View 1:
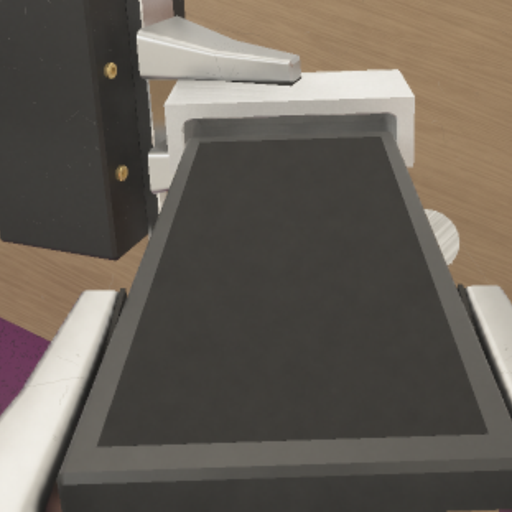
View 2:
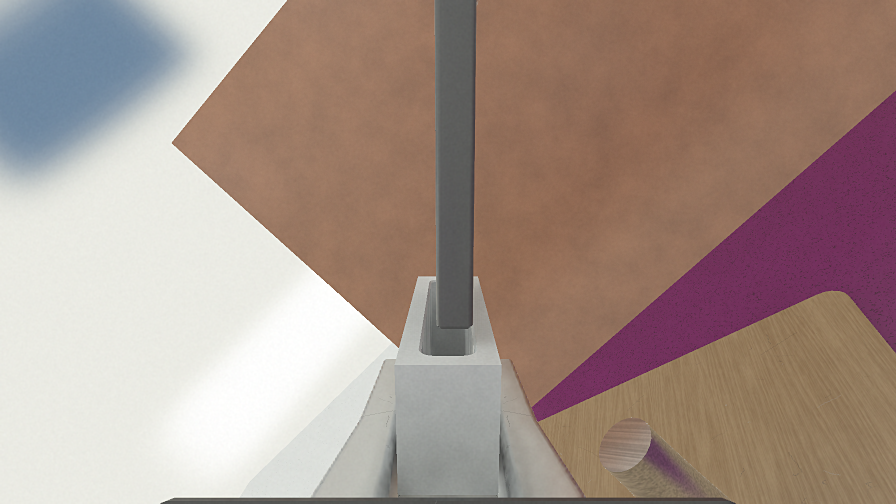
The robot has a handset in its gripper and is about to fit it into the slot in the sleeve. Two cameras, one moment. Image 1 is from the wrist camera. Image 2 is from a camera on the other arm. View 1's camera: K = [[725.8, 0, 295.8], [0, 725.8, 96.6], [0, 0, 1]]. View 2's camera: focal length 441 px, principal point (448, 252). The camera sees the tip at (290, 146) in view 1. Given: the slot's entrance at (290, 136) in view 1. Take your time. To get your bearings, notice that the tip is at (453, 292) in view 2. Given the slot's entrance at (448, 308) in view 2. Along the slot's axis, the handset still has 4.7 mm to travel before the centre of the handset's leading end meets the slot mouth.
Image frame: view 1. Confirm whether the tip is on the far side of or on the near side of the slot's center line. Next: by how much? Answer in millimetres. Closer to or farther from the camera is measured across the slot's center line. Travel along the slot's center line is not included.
far side, 1.4 mm
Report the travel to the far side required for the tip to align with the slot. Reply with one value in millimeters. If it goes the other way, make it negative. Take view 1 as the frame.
-1.4
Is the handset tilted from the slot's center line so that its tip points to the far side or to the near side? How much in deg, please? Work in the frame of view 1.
0.0°
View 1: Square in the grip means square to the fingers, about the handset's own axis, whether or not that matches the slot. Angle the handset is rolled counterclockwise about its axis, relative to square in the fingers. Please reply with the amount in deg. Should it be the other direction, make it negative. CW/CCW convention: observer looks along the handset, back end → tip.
1.4
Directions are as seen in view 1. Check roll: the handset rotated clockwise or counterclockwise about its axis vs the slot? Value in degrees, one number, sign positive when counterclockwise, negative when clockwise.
0.0
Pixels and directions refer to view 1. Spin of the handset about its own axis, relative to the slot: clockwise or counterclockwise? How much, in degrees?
0.0°
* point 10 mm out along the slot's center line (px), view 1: (290, 148)
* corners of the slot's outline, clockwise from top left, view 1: (182, 120), (397, 113), (396, 151), (185, 158)
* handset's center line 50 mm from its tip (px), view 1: (291, 226)
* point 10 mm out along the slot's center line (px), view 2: (448, 273)
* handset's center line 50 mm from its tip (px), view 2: (453, 105)
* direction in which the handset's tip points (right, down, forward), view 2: [0.00, 0.98, 0.20]
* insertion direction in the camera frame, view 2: [0.00, 0.98, 0.20]
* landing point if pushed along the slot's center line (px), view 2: (453, 308)
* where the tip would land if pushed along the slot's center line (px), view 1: (290, 140)
